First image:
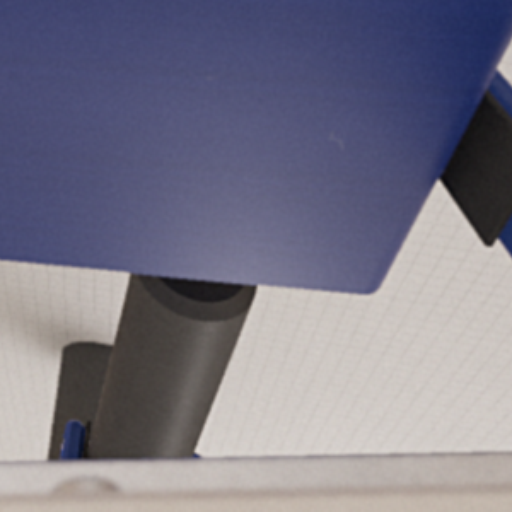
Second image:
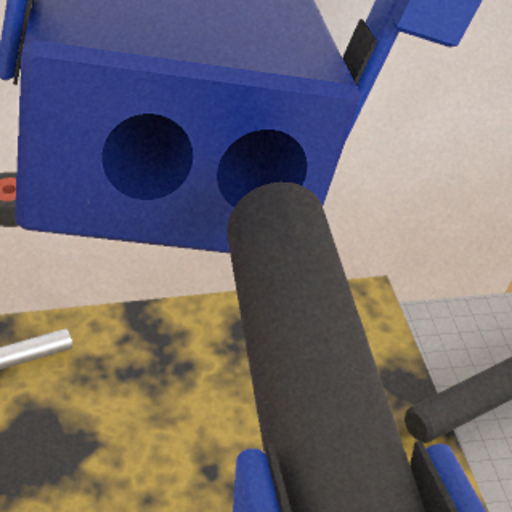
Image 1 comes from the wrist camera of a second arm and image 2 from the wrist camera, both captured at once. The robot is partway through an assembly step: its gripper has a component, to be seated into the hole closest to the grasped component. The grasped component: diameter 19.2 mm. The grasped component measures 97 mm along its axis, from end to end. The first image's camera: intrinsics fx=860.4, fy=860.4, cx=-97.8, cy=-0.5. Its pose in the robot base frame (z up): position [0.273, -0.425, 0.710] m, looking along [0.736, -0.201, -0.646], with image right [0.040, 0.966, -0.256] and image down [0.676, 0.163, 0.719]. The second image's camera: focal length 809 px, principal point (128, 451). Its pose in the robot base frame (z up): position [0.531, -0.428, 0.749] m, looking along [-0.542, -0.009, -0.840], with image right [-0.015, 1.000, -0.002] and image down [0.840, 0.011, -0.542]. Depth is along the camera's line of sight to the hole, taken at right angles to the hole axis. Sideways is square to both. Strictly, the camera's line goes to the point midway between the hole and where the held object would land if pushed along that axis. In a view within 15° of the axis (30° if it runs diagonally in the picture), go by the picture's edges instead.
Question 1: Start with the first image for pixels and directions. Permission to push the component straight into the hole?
Yes. It's lined up and straight, so guide it straight in.
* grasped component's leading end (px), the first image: (197, 261)
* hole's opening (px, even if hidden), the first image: (223, 176)
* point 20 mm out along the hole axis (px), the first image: (197, 261)
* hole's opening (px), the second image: (261, 173)
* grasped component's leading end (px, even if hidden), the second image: (274, 221)
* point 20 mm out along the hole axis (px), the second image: (274, 222)
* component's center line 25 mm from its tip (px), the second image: (292, 296)
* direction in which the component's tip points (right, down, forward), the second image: [-0.01, -0.73, 0.69]
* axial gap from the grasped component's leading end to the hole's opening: 19.9 mm
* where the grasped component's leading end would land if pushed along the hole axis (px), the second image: (261, 172)
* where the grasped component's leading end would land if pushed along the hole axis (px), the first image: (223, 177)
